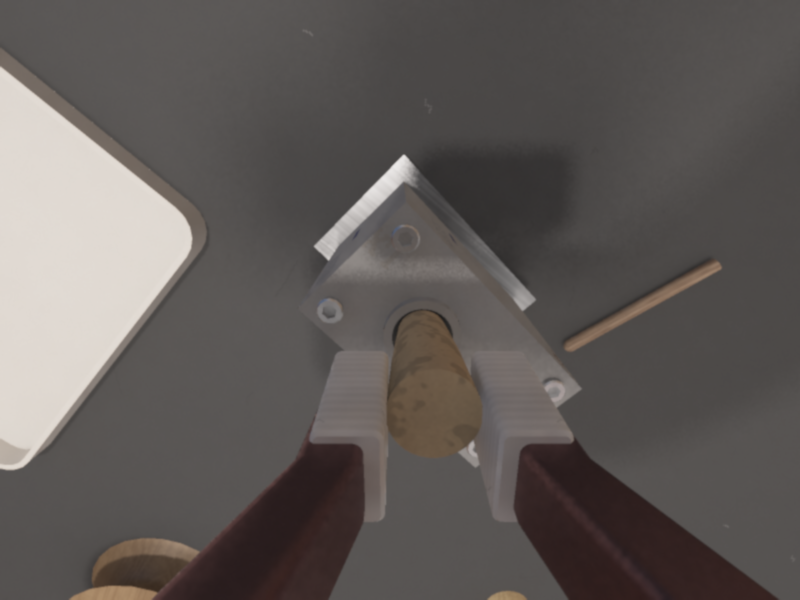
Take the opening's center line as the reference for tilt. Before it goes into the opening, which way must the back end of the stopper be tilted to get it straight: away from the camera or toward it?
The back end must be tilted 6° away from the camera.
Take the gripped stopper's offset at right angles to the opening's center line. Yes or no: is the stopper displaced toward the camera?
Yes
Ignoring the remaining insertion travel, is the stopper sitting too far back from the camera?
No.
